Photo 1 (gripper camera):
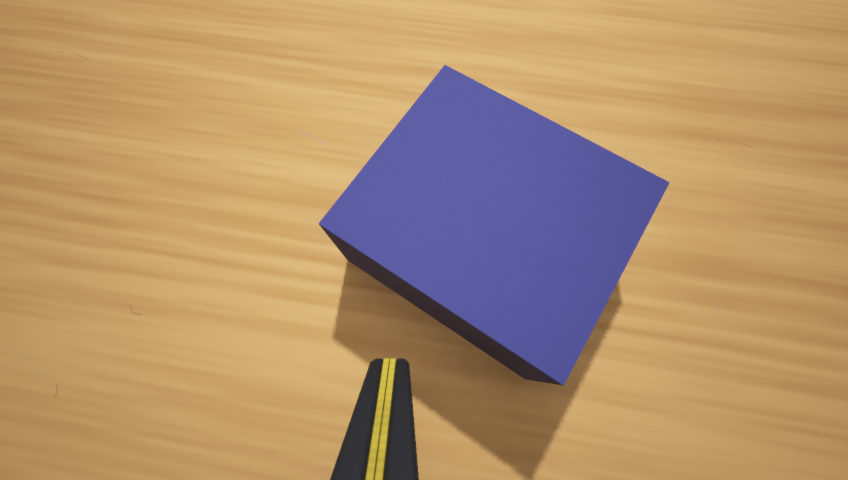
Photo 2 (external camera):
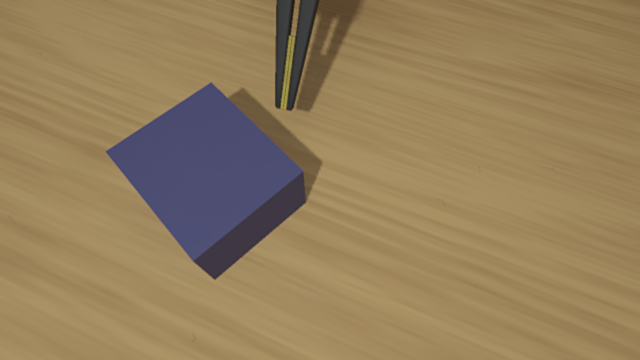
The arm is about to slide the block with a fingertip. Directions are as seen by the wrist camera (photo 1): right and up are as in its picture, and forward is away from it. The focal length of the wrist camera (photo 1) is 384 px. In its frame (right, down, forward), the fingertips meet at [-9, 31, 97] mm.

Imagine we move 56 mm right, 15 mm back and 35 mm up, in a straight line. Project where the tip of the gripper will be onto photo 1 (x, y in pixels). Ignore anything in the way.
[644, 222]

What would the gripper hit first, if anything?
Nothing
